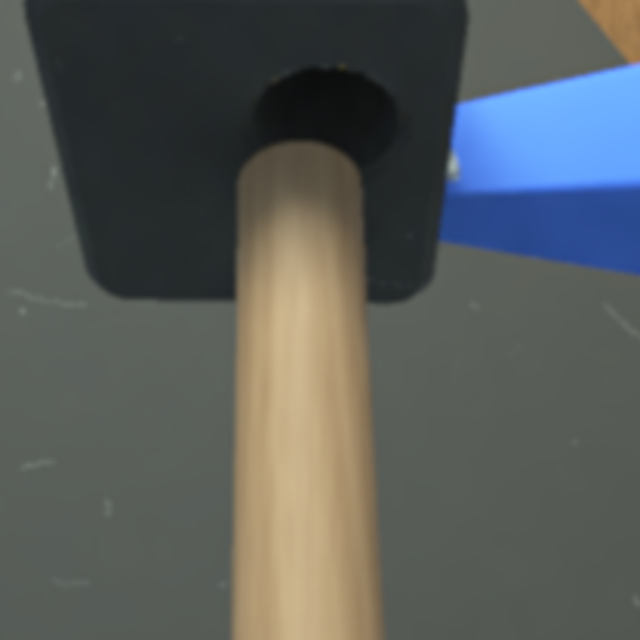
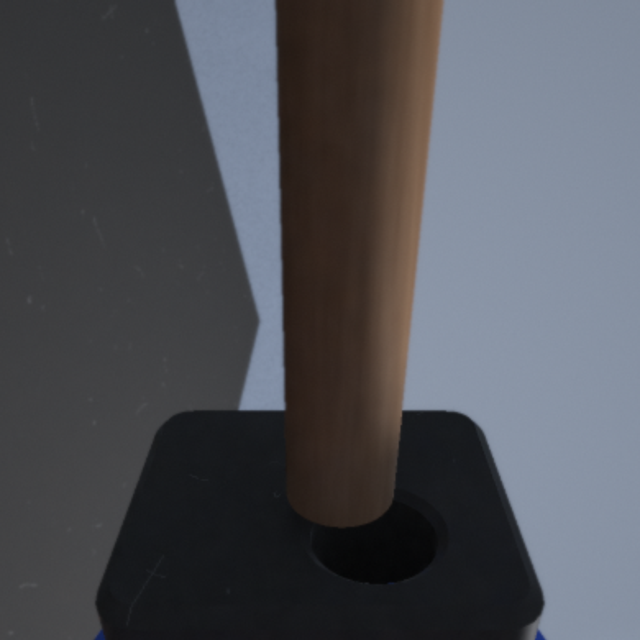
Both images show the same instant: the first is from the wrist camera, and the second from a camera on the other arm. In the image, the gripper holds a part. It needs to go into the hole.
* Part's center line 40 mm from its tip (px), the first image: [307, 587]
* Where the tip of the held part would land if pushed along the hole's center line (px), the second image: [339, 515]

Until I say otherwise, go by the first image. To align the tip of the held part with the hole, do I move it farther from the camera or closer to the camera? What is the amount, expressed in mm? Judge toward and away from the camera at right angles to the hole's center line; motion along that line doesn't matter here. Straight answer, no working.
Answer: Closer, 3.6 mm
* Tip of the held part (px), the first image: [299, 186]

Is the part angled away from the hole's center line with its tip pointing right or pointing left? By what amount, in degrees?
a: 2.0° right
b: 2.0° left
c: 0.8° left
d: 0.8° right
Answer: b
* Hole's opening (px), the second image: [373, 529]
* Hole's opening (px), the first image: [326, 131]
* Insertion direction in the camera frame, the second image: [0.00, 0.83, 0.56]
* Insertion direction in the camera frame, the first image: [0.01, -0.85, 0.52]
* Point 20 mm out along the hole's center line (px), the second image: [384, 357]

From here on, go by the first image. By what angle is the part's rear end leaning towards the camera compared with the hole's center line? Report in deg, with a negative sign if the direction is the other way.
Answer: 0.7
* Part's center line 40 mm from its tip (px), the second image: [357, 46]
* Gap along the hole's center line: 3.4 mm
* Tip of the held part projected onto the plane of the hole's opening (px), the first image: [300, 158]

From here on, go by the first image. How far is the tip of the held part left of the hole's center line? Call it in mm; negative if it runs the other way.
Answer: 2.3

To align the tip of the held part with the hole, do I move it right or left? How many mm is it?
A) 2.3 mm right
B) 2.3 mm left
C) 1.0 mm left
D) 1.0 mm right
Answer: A
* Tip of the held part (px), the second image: [339, 490]
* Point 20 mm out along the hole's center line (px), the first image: [323, 309]

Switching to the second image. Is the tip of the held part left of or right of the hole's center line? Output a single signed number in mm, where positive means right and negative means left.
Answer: -3.7

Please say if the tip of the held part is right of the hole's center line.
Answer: No
